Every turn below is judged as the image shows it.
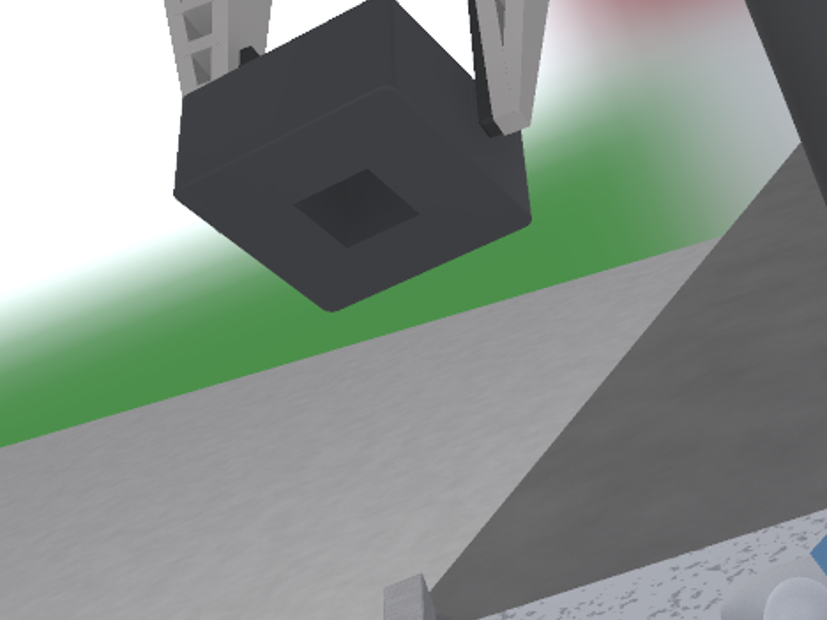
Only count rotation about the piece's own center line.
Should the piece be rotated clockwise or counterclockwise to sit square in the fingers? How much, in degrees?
9° clockwise
